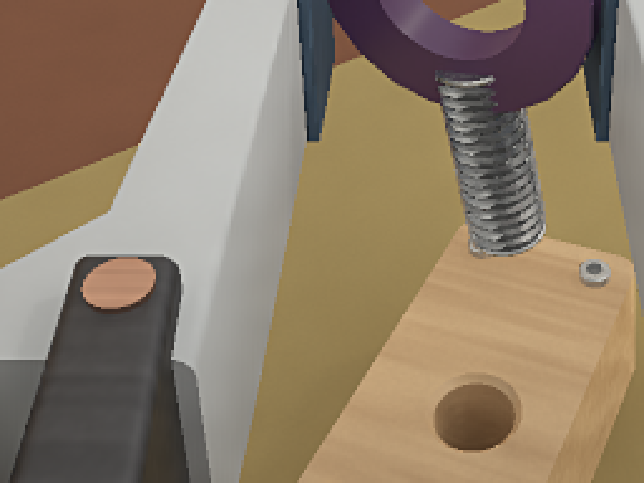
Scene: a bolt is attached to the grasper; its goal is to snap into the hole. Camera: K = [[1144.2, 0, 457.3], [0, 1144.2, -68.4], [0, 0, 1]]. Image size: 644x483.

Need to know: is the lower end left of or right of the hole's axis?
right
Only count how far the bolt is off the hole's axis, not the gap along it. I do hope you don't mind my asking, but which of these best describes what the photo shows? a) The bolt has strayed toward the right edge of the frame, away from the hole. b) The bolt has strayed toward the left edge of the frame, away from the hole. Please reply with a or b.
a
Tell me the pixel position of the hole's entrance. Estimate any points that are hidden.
[473, 411]
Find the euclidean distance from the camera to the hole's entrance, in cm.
16.4 cm
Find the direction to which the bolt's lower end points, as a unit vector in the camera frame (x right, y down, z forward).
[0.17, 0.88, 0.44]
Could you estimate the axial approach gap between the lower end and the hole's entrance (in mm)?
27.4
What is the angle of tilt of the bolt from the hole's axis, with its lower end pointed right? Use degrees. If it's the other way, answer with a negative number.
+6
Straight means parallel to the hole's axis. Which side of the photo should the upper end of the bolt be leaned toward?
The right.
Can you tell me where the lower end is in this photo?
[508, 230]
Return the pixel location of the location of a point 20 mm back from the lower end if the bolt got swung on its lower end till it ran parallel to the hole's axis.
[499, 97]
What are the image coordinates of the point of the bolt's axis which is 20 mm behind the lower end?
[482, 99]
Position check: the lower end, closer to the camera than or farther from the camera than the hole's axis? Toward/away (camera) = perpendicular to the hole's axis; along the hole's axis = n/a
farther
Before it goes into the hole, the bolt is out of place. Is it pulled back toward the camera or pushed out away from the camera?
Pushed out
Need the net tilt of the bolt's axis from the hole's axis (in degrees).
6
